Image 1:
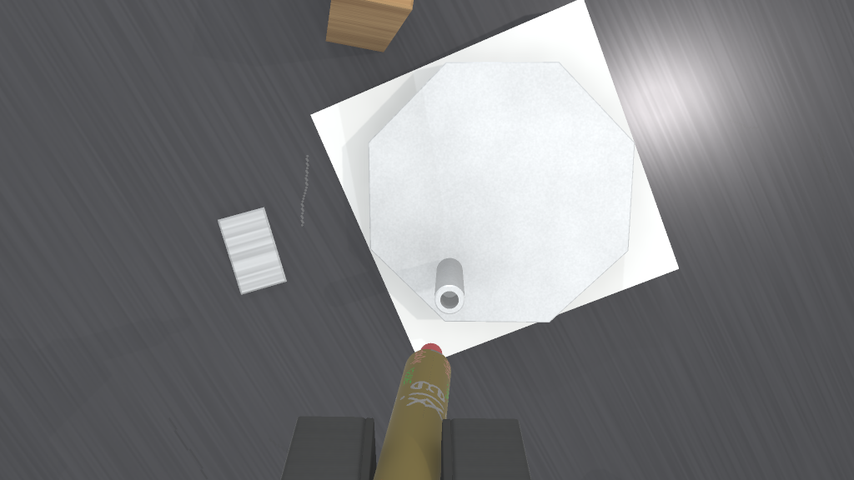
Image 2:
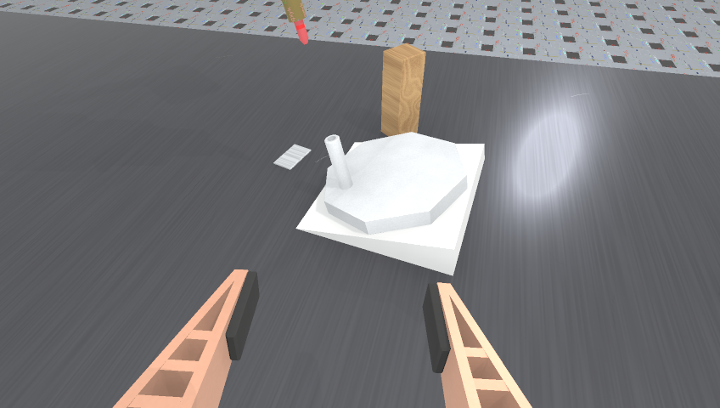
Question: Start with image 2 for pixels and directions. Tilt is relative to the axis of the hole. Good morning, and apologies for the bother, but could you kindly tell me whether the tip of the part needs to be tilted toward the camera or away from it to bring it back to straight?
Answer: Away
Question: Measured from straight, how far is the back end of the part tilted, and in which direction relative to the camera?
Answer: 2°, away from the camera
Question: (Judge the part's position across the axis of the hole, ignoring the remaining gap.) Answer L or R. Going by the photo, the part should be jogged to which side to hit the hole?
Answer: L
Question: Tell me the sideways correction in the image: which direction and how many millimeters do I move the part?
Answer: Left, 1.7 mm
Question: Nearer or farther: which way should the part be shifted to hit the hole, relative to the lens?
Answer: Nearer
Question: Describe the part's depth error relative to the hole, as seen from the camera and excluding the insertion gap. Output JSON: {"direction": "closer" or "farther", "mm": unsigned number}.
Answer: {"direction": "farther", "mm": 5.3}
